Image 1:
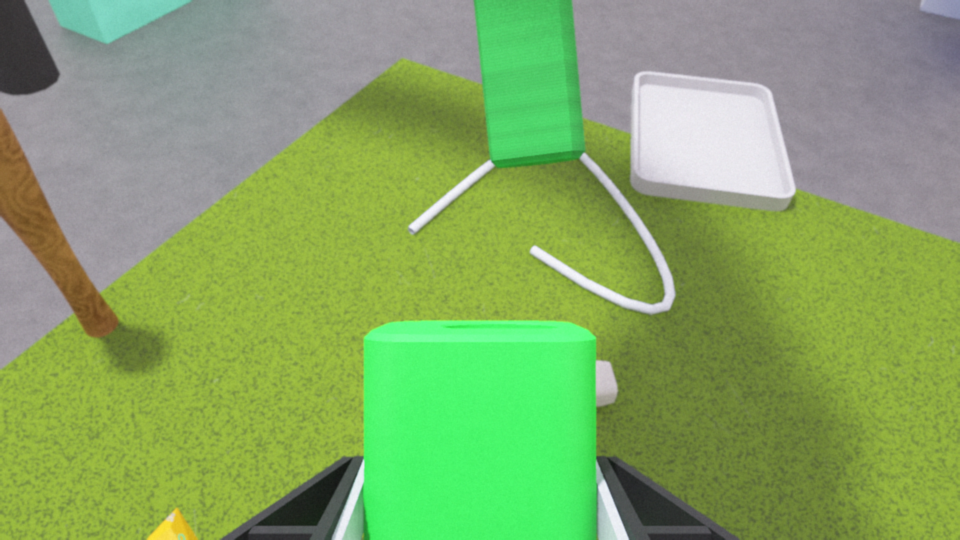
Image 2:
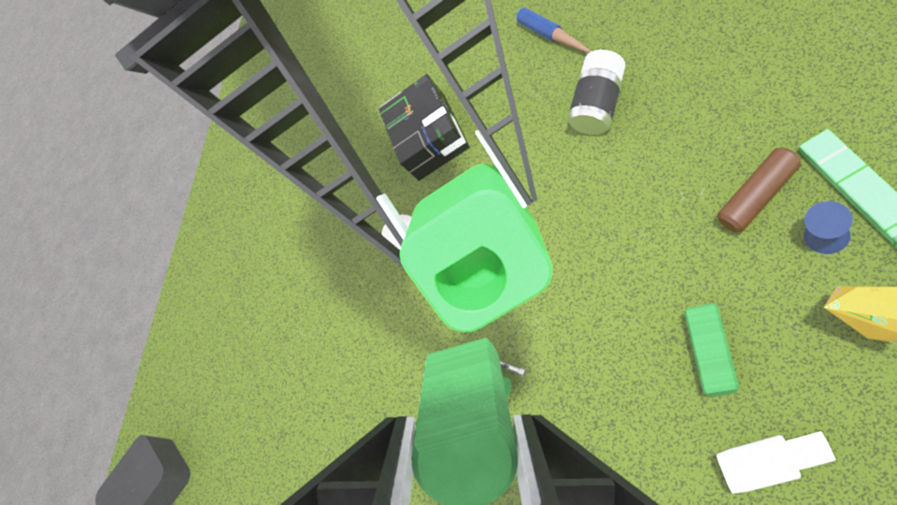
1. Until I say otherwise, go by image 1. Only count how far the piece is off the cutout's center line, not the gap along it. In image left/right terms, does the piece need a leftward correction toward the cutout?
Yes
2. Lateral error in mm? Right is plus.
6.2 mm
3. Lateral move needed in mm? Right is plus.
-6.2 mm
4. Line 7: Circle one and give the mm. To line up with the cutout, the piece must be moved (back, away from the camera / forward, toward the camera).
Forward, toward the camera, 7.4 mm
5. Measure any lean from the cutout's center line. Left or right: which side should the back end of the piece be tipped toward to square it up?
Right
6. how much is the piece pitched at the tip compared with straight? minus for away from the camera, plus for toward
-8°
